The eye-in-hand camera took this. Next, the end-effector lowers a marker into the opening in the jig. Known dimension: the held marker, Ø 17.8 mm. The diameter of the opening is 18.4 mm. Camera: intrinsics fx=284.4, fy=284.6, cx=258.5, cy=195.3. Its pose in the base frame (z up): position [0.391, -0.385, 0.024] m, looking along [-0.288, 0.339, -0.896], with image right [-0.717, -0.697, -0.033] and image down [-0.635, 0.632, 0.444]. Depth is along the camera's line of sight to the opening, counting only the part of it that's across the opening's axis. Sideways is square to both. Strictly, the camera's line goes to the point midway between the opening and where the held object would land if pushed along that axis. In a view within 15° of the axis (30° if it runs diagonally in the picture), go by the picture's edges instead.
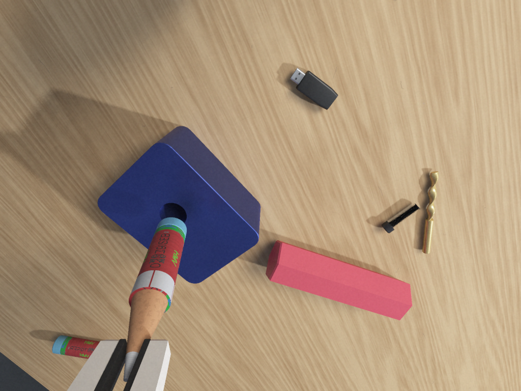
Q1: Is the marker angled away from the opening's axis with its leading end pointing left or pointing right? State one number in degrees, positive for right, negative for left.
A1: -7

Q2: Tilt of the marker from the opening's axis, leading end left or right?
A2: left

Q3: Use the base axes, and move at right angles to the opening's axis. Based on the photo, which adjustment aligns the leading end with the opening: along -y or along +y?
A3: +y

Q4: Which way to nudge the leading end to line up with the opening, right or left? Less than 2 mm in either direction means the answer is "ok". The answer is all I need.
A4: left

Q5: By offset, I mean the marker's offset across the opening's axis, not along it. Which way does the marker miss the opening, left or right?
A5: right

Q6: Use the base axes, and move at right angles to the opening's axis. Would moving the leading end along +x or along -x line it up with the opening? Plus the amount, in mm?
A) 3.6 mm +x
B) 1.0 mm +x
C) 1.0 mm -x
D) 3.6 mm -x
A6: A

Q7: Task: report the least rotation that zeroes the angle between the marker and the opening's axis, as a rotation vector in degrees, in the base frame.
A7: [-5, 6, 0]

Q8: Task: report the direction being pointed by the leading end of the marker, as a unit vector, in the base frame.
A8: [0.10, 0.09, -0.99]

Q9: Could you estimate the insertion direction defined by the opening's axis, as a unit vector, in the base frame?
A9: [0.00, 0.00, -1.00]

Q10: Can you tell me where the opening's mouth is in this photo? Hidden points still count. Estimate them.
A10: (173, 214)

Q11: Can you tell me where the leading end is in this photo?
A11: (172, 228)

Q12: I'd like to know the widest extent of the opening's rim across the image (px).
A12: 28 px

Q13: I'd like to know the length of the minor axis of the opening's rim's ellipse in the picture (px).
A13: 23 px

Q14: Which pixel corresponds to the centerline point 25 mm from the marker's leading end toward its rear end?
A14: (164, 254)

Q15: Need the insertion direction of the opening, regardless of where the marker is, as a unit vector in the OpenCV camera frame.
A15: [0.03, -0.44, 0.90]

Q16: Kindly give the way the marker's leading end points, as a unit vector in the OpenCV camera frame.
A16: [-0.10, -0.45, 0.89]

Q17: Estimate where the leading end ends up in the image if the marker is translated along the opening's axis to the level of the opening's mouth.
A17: (179, 216)
